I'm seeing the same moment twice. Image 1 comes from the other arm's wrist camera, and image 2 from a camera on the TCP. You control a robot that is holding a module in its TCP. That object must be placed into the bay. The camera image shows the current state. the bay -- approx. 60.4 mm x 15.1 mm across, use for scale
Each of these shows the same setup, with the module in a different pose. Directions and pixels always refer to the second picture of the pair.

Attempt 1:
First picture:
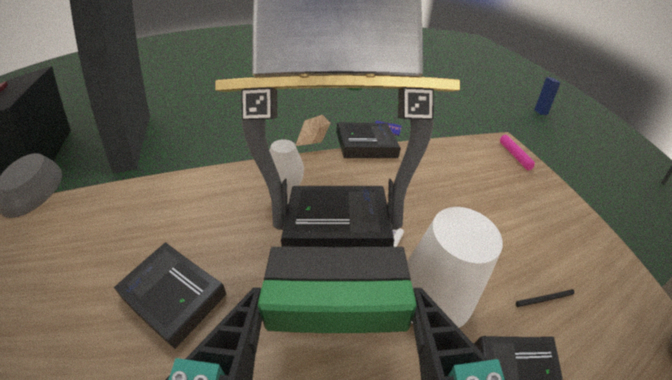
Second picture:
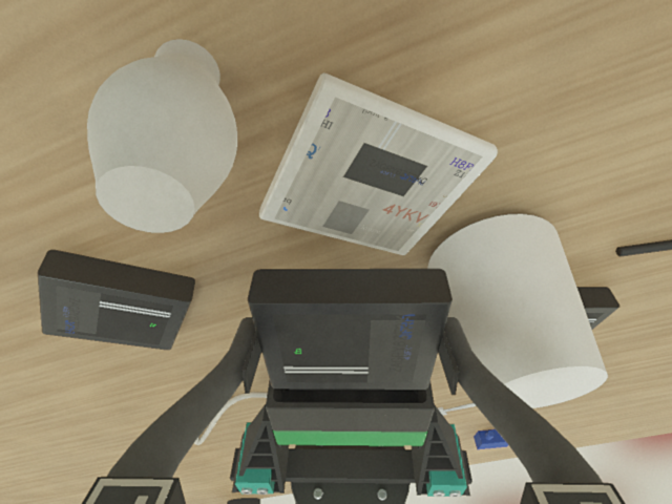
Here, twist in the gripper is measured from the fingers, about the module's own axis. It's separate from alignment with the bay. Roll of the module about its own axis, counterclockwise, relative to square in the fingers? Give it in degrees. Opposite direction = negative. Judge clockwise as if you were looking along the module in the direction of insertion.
0
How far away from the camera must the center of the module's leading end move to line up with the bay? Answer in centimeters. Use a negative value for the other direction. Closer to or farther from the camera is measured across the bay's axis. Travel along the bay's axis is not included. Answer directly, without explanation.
0.00
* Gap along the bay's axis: 0.98 cm

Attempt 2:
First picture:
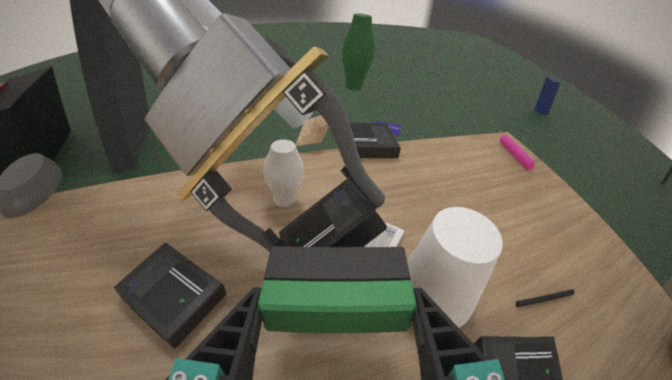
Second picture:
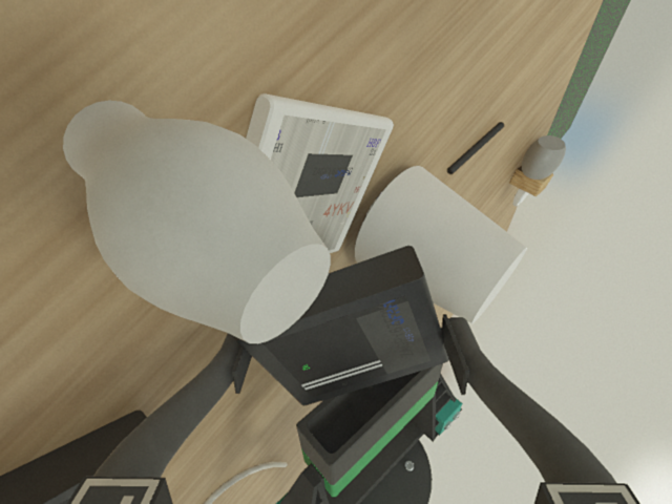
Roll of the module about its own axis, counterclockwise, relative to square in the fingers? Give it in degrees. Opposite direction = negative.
10
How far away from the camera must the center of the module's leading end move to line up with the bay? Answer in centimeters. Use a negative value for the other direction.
-0.25
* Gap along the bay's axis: 0.94 cm

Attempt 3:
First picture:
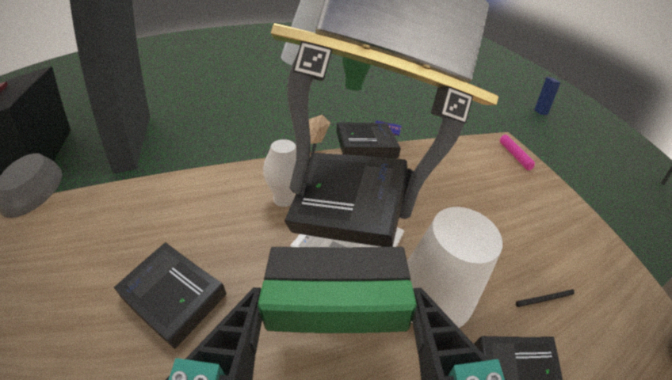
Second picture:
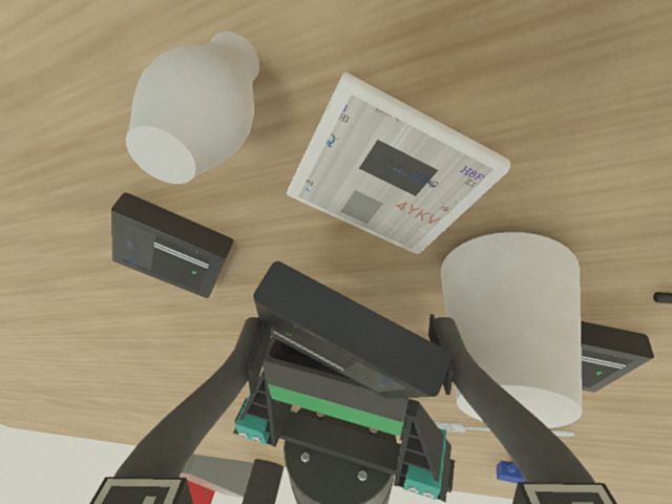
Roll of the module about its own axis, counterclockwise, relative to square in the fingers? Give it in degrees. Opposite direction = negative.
-27
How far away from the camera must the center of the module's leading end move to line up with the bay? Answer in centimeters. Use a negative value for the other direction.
0.45
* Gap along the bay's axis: 1.51 cm
